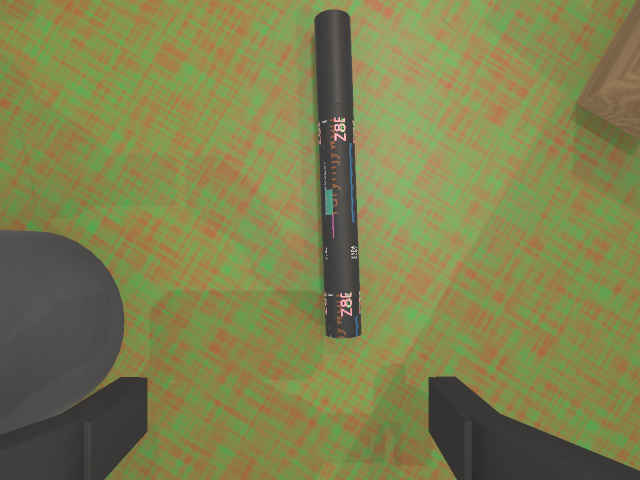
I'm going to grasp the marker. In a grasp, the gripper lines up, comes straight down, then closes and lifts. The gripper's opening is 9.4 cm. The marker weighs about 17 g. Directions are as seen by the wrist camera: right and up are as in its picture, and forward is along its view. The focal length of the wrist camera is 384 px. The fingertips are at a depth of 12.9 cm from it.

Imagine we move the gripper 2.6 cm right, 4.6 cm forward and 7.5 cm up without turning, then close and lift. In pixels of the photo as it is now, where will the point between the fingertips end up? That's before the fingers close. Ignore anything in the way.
(354, 196)

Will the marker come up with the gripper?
Yes
